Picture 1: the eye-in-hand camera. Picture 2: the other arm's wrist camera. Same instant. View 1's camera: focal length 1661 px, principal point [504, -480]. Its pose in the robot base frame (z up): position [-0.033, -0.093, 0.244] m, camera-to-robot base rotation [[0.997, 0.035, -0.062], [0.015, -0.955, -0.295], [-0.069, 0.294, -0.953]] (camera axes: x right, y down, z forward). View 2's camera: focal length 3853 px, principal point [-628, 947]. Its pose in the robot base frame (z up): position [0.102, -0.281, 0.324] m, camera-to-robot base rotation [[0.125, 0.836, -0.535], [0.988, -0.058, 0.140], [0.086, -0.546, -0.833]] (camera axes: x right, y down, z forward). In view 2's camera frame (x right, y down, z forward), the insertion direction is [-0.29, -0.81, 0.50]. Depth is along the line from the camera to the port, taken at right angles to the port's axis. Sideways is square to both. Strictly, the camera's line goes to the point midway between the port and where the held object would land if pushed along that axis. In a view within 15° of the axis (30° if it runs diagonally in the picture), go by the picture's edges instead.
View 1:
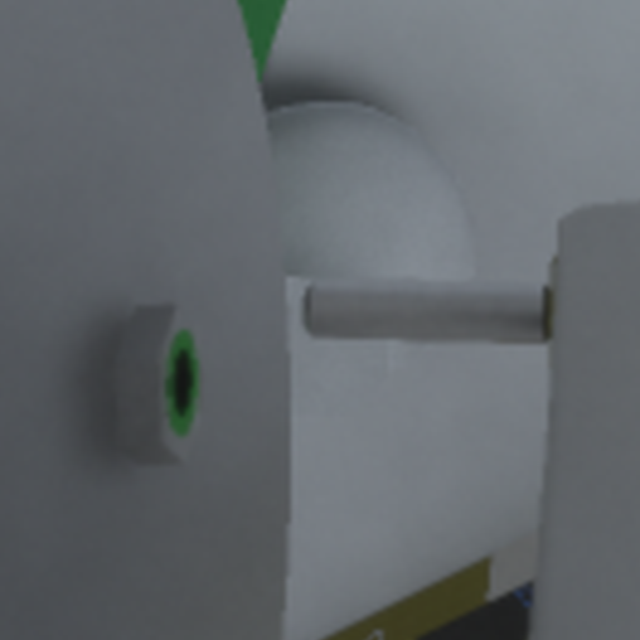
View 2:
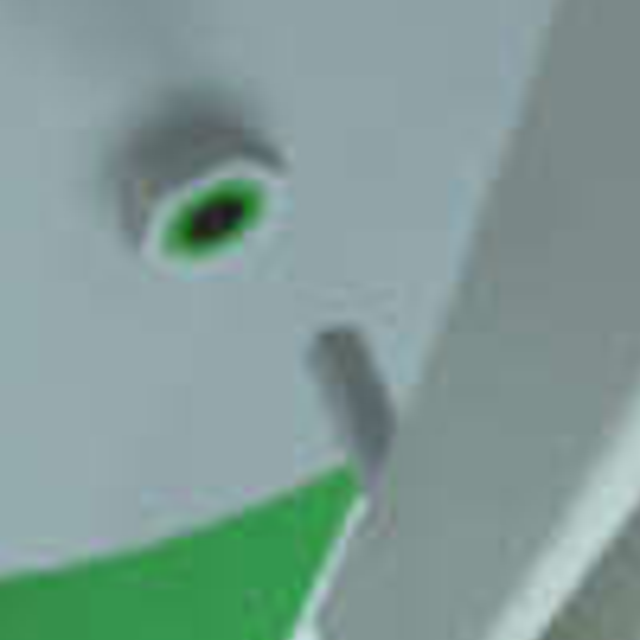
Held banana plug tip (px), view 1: [306, 307]
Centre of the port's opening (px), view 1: [182, 382]
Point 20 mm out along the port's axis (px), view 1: [449, 362]
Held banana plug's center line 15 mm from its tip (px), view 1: [511, 312]
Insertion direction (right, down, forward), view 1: [-0.99, 0.13, 0.11]
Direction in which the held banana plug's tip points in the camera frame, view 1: [-1.00, 0.02, 0.09]
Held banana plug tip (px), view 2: [330, 340]
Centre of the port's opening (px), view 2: [214, 219]
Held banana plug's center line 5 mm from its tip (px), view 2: [356, 398]
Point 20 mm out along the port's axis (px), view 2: [345, 453]
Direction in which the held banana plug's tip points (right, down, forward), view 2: [-0.19, -0.82, 0.54]
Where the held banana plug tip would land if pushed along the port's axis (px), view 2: [266, 227]
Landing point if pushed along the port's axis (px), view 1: [176, 317]
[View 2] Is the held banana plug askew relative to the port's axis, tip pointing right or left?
Right
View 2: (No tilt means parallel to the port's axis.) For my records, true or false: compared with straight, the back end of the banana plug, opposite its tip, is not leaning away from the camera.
True
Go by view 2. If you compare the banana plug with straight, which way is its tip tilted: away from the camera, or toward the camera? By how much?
Away from the camera, 4.3 degrees
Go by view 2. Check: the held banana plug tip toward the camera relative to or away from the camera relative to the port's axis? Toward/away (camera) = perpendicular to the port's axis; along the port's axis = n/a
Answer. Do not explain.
Away
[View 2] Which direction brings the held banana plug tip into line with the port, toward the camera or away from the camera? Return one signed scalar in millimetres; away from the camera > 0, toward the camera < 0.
-3.8
